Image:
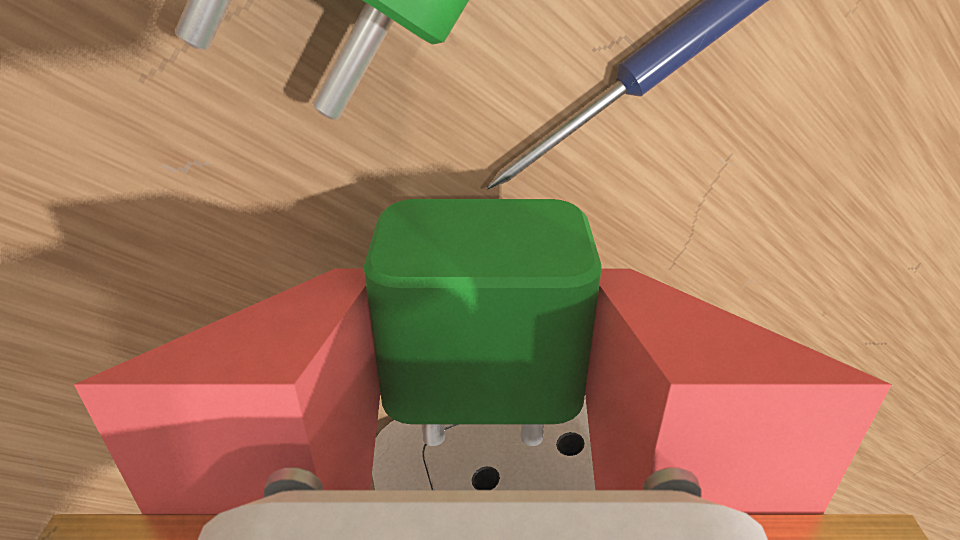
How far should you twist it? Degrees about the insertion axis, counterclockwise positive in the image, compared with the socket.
+18

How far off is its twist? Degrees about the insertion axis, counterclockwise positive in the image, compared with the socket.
-18

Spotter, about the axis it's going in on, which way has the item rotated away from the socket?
Clockwise

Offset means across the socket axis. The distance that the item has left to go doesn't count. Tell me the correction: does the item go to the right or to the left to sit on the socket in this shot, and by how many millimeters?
To the right, 7 millimeters

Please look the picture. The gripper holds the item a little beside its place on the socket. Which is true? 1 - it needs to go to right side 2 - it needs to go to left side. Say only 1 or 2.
1

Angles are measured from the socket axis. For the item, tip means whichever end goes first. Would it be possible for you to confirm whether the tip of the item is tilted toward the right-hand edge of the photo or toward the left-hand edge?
It is tilted toward the left-hand edge.

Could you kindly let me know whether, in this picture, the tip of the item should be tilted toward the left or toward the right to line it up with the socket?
The tip should be tilted toward the right.
